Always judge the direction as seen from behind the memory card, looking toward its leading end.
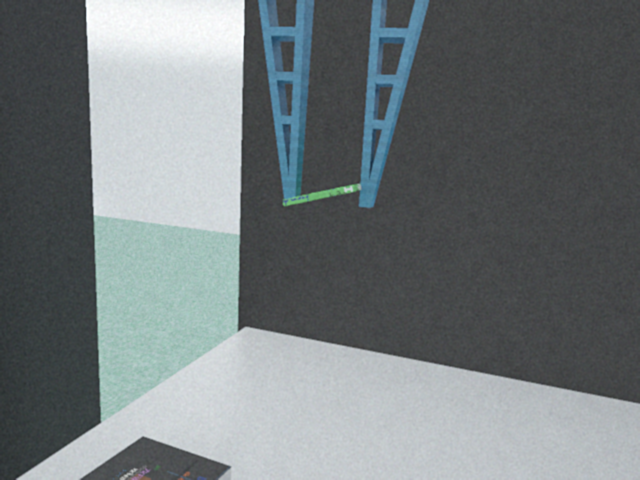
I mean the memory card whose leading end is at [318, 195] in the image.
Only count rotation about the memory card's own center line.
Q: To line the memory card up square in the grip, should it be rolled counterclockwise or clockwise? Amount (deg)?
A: 16 deg counterclockwise
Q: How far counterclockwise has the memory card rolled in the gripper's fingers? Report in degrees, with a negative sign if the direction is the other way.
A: -16
